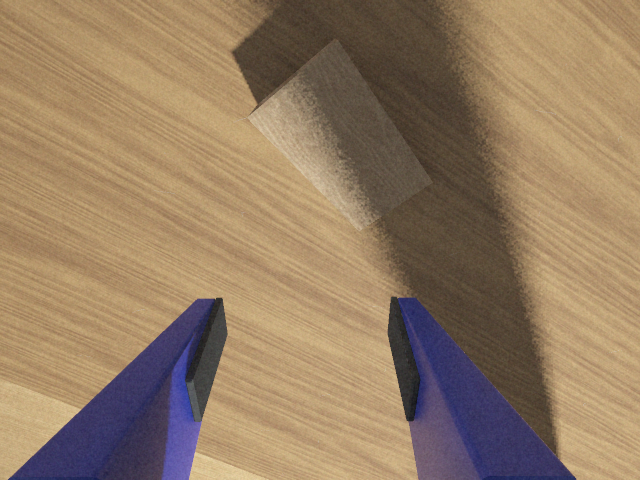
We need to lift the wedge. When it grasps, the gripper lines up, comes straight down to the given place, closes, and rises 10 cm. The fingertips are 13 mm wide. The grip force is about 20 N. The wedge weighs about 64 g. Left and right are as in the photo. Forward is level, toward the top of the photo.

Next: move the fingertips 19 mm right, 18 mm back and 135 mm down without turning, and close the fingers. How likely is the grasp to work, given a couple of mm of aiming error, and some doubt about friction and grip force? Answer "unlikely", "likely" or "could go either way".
unlikely

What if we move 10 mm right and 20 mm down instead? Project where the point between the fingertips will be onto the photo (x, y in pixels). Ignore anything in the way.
(338, 274)

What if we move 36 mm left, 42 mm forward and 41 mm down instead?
(195, 127)
